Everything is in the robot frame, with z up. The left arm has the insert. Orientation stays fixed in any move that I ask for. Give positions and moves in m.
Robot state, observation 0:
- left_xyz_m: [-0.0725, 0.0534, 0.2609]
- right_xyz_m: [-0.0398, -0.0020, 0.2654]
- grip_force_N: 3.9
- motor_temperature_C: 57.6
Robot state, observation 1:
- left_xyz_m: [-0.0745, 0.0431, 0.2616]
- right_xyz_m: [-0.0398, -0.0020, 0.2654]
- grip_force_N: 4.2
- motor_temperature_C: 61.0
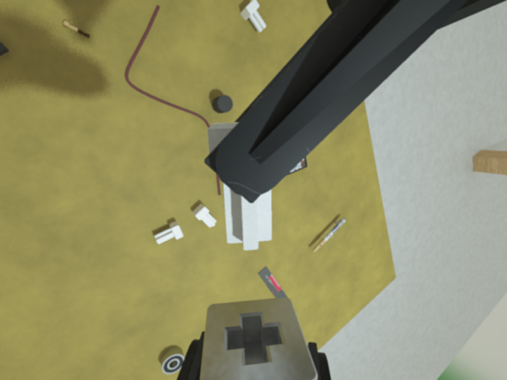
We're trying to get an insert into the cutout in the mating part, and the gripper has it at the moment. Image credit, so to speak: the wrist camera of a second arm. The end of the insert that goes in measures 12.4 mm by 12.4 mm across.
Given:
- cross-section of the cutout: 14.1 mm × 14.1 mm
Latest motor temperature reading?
61.0 C
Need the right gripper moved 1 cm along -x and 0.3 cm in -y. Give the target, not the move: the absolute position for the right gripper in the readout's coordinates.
[-0.0498, -0.0050, 0.2654]
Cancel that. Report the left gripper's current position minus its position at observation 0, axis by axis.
[-0.0020, -0.0103, 0.0007]
